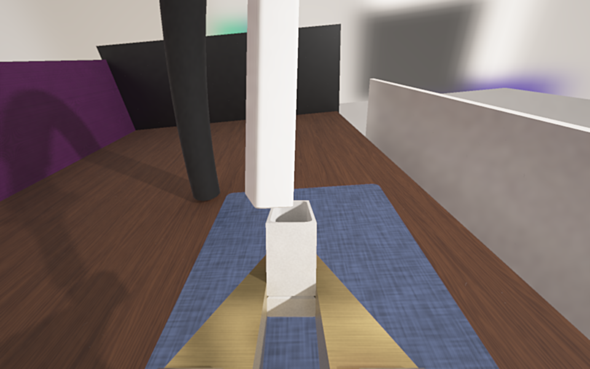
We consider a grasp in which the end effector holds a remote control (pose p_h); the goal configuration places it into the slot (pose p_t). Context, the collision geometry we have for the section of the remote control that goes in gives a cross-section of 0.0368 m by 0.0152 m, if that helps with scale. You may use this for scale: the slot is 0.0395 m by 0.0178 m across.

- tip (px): (265,199)
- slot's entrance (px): (291,209)
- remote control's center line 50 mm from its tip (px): (268,85)
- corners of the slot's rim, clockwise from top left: (275,200), (306,200), (313,222), (269,222)
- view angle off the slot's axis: 75 deg
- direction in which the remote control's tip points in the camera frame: [-0.03, 1.00, 0.08]
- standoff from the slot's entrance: 7 mm
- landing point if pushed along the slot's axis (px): (265,214)
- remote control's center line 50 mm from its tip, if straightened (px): (264,84)
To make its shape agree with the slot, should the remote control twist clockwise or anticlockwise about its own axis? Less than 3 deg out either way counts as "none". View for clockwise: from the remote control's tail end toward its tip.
clockwise
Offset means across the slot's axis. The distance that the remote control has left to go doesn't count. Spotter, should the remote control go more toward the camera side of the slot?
No
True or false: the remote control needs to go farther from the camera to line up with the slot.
True
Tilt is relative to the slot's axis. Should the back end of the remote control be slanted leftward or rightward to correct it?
It should be slanted leftward.
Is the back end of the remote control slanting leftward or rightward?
It slants rightward.
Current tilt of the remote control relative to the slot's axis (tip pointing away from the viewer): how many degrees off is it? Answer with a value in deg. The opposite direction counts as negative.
-2
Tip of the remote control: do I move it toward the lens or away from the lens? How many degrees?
Away from the lens, 2°
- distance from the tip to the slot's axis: 15 mm
